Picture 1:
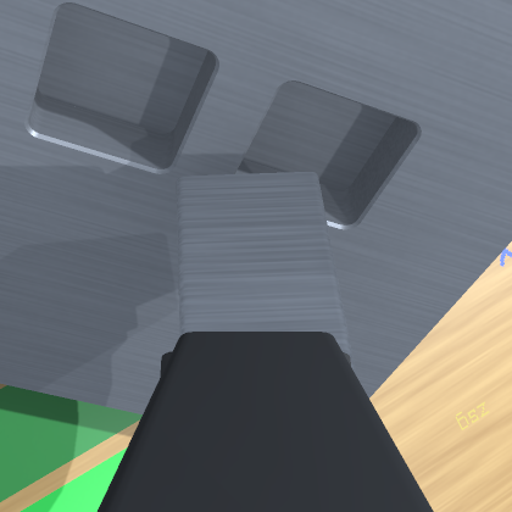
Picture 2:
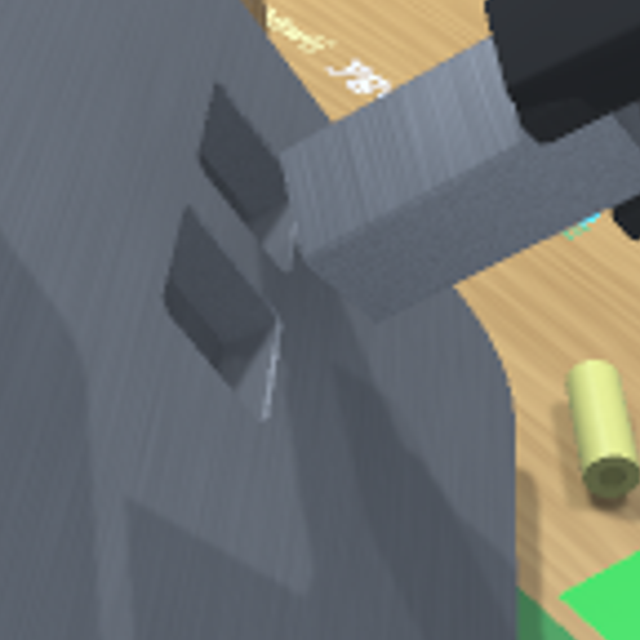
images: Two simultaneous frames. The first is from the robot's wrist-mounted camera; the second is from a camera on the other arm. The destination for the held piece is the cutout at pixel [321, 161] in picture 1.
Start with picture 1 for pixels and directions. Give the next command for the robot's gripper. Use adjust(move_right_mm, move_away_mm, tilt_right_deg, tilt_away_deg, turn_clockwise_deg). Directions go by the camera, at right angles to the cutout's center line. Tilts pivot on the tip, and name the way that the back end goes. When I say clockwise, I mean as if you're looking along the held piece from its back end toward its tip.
adjust(8.9, -3.9, -3, -1, 21)
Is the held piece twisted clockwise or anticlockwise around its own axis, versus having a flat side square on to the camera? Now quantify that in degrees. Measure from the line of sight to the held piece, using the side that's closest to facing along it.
Clockwise, 5°
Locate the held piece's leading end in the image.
(246, 225)
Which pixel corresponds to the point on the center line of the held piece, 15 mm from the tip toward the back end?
(256, 328)
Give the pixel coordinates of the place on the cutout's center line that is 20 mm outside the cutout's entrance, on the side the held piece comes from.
(336, 292)
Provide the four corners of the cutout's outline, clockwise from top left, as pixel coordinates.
(285, 79), (423, 127), (352, 230), (226, 192)
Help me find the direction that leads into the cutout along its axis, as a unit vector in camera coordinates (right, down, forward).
[0.00, -0.74, 0.67]
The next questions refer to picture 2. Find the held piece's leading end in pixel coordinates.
(329, 237)
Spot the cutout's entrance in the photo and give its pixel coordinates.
(252, 176)
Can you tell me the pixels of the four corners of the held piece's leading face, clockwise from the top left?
(278, 149), (352, 215), (379, 326), (303, 262)
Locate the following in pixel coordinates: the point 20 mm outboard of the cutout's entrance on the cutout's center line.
(411, 94)
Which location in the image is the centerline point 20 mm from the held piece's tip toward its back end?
(495, 150)
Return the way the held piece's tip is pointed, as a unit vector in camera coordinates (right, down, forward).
[-0.80, 0.45, 0.40]
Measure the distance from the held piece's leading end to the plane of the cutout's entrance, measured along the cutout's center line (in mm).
5.5 mm
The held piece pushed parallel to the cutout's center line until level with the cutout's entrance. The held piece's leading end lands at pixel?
(285, 258)
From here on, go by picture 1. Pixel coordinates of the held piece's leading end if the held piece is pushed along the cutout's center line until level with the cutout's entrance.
(245, 193)
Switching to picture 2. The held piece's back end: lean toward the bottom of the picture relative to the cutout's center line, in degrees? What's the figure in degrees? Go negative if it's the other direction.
-2
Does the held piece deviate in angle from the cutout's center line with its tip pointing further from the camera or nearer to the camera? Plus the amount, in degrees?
Nearer, 3°
